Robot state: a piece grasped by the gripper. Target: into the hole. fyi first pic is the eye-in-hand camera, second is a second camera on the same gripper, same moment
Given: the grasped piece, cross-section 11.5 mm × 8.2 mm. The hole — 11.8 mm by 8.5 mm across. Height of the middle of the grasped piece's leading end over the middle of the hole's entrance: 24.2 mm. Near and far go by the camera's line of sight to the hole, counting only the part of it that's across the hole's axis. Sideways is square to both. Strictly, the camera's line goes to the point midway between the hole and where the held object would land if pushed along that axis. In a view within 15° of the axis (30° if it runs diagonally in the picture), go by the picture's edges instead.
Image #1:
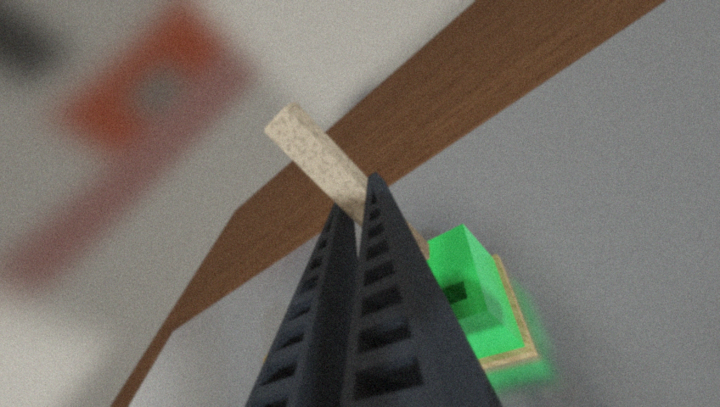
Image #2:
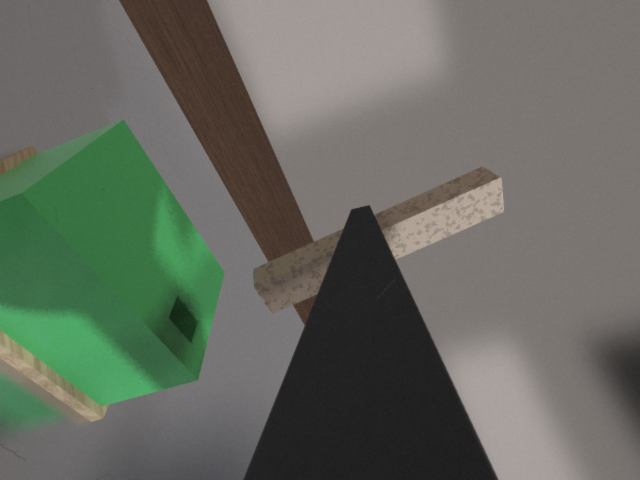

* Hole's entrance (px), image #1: x=452, y=293
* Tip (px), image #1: x=418, y=258
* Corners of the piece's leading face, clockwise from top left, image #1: x=408, y=258, x=428, y=247, x=429, y=258, x=407, y=270
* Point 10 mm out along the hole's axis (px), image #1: x=438, y=281
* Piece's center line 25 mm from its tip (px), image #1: x=376, y=215
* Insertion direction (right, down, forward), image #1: [0.66, 0.62, 0.42]
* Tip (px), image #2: x=261, y=291
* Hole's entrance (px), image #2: x=185, y=319
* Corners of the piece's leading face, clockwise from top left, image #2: x=252, y=272, x=268, y=295, x=270, y=311, x=253, y=287
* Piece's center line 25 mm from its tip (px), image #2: x=340, y=256
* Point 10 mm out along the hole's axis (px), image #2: x=216, y=310
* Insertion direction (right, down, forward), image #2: [-0.94, 0.30, 0.14]
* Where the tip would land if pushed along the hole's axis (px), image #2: x=186, y=314
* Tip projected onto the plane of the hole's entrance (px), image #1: x=451, y=289
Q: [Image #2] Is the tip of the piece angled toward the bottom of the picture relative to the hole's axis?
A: Yes
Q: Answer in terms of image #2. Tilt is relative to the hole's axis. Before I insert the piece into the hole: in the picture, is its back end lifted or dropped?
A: Lifted
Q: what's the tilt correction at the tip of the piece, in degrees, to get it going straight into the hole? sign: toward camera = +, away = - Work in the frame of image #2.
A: -5°
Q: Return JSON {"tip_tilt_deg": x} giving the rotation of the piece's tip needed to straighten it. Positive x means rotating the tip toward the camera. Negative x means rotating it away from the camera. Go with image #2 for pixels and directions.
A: {"tip_tilt_deg": -5}
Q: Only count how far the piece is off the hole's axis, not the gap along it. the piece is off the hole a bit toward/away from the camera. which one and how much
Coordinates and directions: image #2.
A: away, 1.6 mm
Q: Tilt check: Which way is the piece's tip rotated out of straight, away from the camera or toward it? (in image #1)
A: The tip is rotated 8° toward the camera.
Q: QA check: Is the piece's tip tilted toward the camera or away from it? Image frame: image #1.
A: The tip is tilted 8° toward the camera.
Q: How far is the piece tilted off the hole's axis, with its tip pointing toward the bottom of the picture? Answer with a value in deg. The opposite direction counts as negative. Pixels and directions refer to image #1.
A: 2
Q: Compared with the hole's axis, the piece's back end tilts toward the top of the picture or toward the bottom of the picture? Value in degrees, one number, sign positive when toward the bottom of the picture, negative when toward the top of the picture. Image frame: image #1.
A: -2
